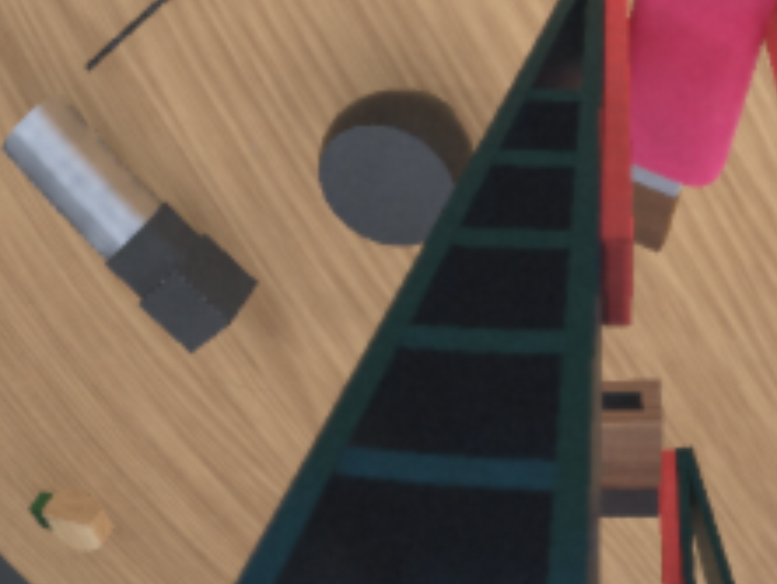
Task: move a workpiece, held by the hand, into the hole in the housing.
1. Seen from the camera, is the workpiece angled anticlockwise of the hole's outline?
No
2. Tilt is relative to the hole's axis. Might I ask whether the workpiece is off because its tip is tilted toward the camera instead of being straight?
No
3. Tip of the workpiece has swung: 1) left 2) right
1
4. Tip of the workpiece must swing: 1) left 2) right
2
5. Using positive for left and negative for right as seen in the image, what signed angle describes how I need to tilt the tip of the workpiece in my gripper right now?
-10°
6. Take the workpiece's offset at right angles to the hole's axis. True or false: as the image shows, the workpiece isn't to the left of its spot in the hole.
True
